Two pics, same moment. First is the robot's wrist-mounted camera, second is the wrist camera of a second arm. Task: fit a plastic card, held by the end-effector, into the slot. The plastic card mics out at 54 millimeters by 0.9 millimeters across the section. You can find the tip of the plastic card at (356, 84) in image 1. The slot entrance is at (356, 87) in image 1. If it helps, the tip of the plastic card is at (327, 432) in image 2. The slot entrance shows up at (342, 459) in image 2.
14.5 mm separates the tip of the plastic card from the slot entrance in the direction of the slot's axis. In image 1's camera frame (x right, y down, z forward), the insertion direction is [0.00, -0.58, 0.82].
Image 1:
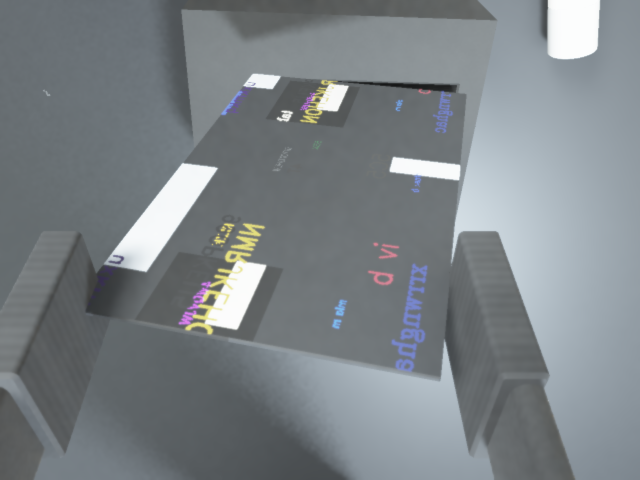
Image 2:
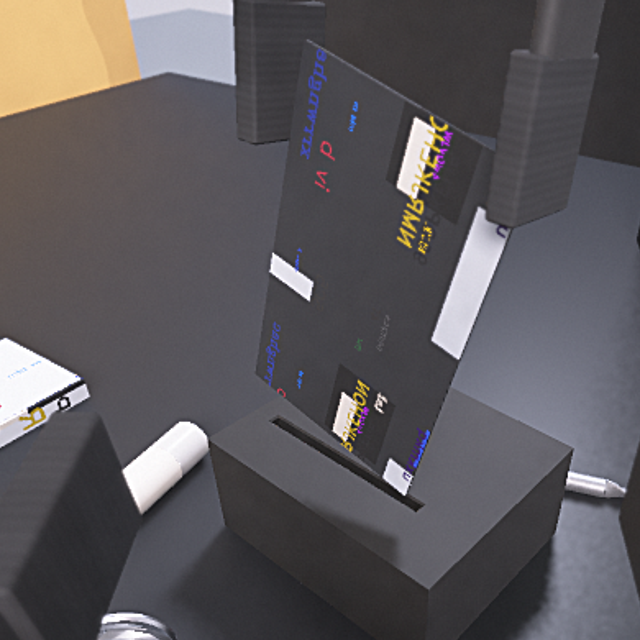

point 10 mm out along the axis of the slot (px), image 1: (358, 100)
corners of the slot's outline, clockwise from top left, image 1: (255, 79), (457, 85), (455, 95), (255, 88)
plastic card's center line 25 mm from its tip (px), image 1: (335, 132)
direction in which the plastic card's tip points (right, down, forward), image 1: [0.24, -0.62, 0.75]
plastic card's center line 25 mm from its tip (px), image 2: (346, 359)
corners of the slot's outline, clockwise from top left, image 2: (271, 420), (278, 416), (423, 504), (416, 510)
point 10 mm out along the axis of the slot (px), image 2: (340, 432)
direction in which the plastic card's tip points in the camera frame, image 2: [-0.27, 0.69, 0.67]
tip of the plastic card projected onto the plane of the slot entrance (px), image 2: (330, 473)
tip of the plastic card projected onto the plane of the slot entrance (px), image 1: (352, 65)

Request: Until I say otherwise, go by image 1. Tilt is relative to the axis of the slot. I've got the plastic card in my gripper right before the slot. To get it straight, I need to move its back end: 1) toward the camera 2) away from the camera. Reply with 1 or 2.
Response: 1

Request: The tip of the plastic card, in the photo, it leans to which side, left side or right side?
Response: right

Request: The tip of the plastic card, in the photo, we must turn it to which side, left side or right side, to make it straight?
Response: left

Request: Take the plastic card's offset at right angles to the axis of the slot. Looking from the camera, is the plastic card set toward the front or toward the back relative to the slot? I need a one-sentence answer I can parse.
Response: It is set toward the front.

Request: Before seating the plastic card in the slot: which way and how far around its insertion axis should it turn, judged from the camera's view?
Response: clockwise 2°

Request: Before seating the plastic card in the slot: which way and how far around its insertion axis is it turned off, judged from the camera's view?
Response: counterclockwise 2°
